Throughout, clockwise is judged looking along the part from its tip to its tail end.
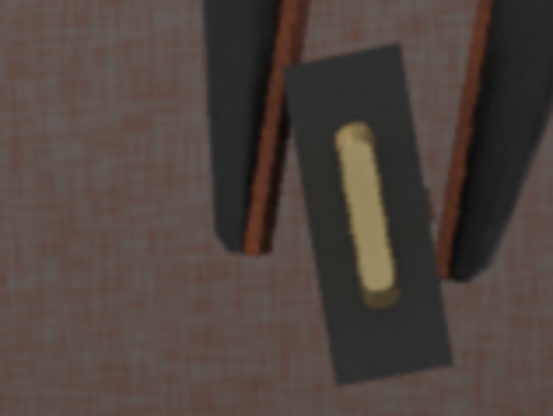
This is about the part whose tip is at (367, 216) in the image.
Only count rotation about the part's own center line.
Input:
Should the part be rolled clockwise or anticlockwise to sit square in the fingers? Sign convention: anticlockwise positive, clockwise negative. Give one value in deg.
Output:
-18.6
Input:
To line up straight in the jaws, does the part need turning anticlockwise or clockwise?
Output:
Clockwise
